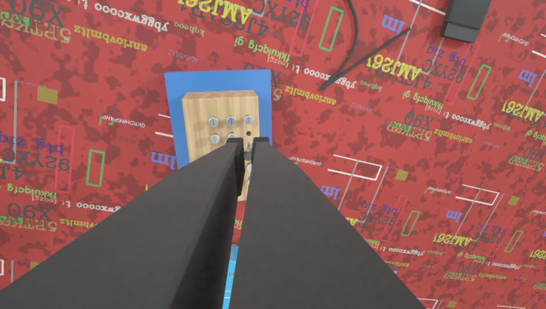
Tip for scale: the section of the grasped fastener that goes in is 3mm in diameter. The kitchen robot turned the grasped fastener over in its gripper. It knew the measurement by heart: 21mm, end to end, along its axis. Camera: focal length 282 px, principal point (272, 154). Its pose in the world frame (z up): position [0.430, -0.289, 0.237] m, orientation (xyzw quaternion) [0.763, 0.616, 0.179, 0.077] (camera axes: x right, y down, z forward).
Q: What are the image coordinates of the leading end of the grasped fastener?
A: (250, 143)
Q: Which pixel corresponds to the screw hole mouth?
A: (248, 133)
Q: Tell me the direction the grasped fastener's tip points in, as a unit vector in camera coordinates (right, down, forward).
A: [-0.03, -0.35, 0.94]
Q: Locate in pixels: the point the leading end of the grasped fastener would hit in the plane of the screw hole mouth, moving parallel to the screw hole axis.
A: (247, 133)
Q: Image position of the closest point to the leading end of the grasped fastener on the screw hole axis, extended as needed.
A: (252, 143)
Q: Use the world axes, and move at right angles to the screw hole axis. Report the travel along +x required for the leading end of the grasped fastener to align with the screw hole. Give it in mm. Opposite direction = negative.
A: 0.2
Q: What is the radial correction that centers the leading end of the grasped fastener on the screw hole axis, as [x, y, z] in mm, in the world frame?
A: [0.2, 1.0, 0.0]
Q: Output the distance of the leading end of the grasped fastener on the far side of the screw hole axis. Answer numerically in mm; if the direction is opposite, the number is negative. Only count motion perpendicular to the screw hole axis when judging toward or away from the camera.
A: -0.4
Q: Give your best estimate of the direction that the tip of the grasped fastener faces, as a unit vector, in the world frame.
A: [0.02, 0.15, -0.99]
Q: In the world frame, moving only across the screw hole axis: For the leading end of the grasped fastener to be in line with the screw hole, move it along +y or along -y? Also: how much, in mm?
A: 1.0 mm +y
